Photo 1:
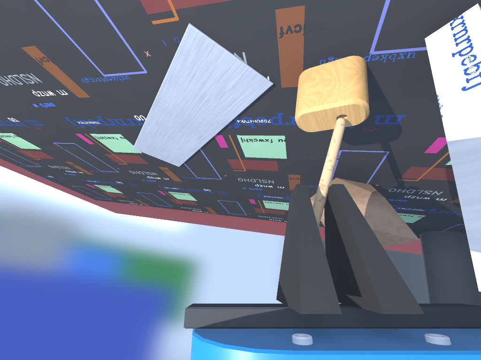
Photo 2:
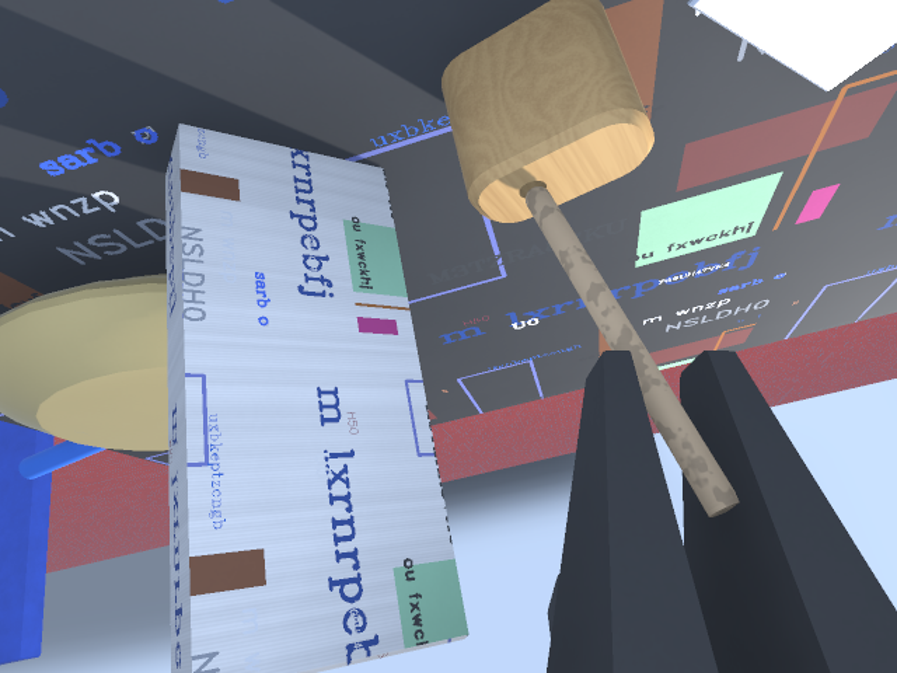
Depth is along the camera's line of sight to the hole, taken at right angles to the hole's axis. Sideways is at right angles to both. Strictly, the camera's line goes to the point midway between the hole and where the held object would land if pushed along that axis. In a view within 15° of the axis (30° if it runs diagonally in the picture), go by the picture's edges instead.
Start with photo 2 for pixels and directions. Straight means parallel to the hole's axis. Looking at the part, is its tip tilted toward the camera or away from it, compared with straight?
away
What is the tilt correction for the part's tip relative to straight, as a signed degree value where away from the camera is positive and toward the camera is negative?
-5°
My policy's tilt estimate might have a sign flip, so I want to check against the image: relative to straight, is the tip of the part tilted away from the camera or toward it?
The tip is tilted away from the camera.
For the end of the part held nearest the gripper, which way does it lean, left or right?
right
